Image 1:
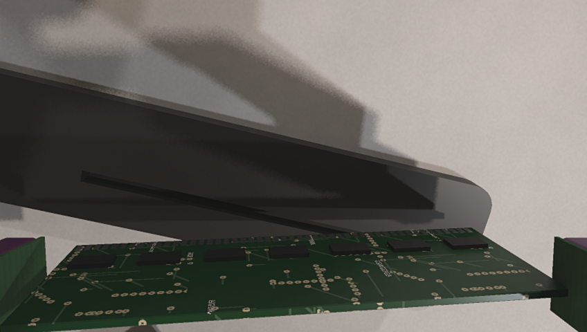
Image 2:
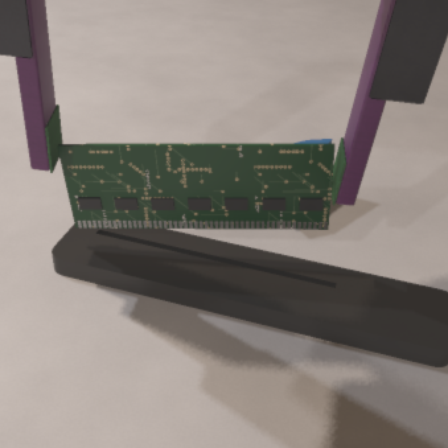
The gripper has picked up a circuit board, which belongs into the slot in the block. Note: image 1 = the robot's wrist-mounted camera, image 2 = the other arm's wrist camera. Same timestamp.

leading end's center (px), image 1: (284, 238)
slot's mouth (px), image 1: (265, 216)
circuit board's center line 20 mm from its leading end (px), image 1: (294, 270)
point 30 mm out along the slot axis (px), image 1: (263, 262)
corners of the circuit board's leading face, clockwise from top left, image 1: (88, 244), (461, 227), (461, 233), (88, 250)
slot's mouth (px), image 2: (211, 257)
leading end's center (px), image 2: (200, 228)
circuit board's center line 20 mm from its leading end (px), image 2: (197, 185)
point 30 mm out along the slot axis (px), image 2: (214, 194)
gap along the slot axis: 13 mm
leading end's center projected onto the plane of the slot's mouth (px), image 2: (199, 254)
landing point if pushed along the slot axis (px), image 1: (283, 220)
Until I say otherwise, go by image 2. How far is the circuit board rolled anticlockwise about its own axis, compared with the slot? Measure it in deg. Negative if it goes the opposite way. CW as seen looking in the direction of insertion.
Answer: 14
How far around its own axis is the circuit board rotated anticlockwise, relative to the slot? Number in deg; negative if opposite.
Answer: 14
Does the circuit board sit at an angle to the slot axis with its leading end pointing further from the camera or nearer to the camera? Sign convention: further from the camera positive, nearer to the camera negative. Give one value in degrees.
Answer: 2
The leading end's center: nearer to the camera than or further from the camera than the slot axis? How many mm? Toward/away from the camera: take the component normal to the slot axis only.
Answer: 2 mm further
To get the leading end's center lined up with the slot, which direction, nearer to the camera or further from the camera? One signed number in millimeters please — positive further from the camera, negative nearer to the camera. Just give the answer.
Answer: -2
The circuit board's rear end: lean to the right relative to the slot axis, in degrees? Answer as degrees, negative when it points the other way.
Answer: -5
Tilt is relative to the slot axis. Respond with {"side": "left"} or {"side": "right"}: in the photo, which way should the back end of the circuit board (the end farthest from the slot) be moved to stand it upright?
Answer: {"side": "right"}
